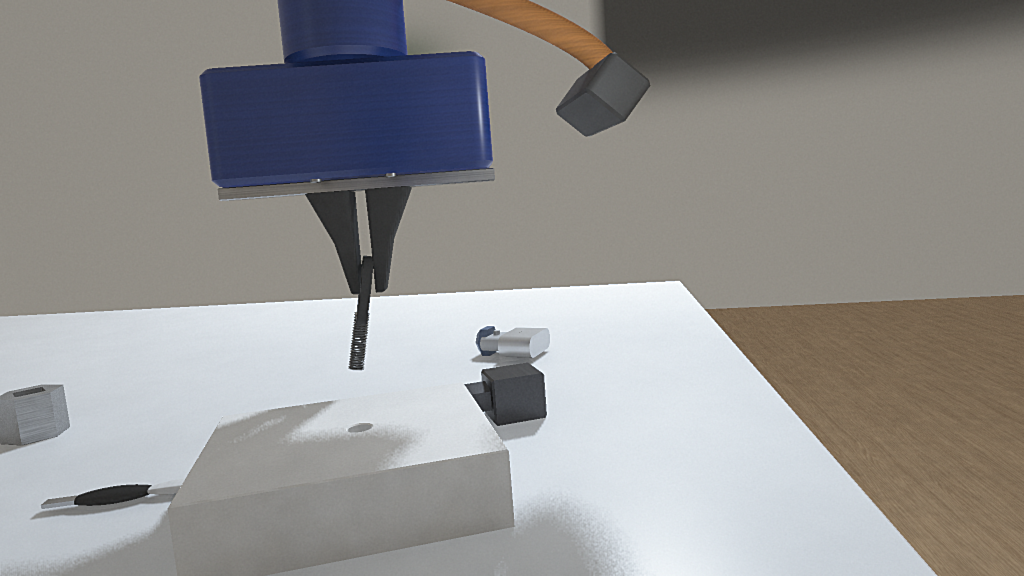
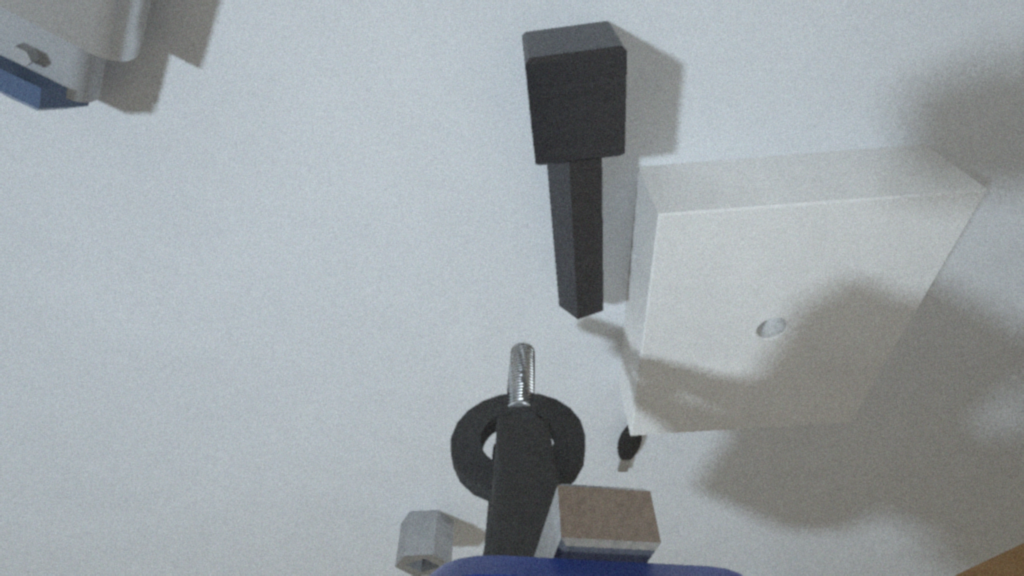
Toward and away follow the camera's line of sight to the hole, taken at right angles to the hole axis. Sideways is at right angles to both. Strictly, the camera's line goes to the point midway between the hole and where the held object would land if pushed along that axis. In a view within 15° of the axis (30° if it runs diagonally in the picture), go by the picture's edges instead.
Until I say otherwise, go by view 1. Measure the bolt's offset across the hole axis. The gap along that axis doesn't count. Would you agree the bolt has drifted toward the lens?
No

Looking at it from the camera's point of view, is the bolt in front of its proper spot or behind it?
behind

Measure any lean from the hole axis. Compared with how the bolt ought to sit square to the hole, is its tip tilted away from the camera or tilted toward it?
Toward it

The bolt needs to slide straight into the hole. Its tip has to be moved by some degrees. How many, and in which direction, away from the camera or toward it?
3 degrees, away from the camera.

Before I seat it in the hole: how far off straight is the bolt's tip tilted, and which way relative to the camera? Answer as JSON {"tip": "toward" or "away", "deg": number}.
{"tip": "toward", "deg": 3}

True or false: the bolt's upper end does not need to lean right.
true

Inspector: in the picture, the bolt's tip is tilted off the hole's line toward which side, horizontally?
Left

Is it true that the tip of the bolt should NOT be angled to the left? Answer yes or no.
yes
